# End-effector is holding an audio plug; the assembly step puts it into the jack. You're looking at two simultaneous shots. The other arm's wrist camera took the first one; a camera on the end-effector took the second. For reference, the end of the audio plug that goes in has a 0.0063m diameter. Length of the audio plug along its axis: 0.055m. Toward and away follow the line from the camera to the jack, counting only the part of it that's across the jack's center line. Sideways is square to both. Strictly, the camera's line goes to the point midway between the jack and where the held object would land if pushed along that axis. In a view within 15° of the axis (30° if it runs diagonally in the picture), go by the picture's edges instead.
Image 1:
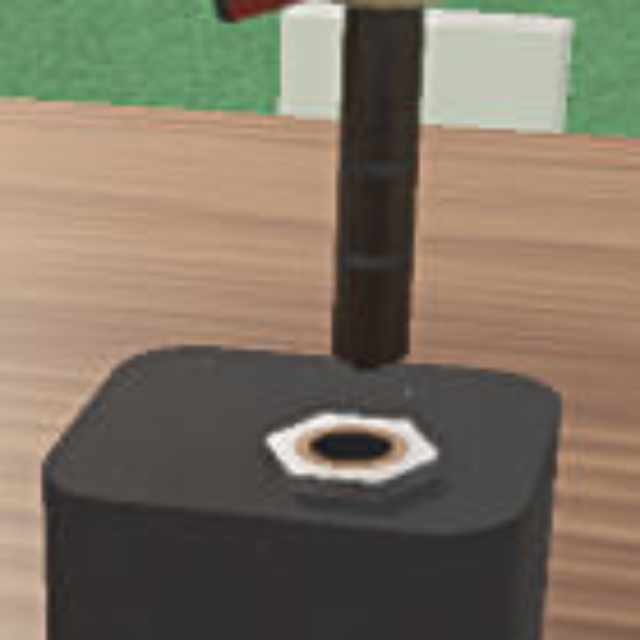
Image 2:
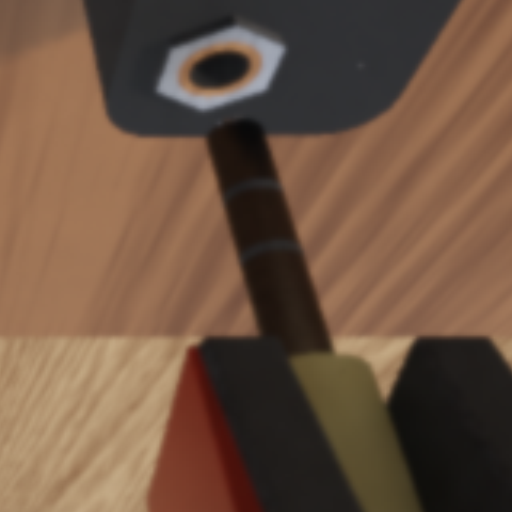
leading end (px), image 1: [369, 361]
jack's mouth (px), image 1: [351, 447]
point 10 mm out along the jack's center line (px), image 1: [355, 334]
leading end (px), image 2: [232, 129]
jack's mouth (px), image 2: [219, 70]
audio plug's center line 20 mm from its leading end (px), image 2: [279, 286]
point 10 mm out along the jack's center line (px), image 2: [240, 138]
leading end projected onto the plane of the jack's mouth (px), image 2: [217, 77]
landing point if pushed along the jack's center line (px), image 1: [365, 448]
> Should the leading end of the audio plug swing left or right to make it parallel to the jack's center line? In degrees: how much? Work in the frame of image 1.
0°
